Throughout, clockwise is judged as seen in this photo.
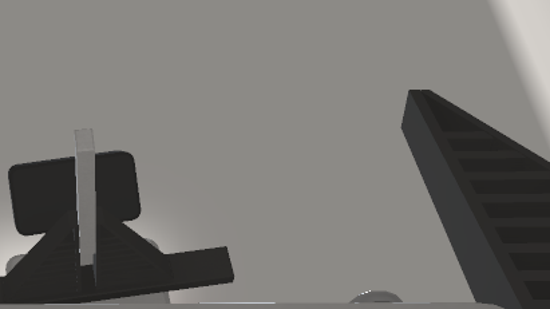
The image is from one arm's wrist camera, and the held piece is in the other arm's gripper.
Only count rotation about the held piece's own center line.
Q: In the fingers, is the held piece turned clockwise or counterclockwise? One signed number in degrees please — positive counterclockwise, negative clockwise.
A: -3
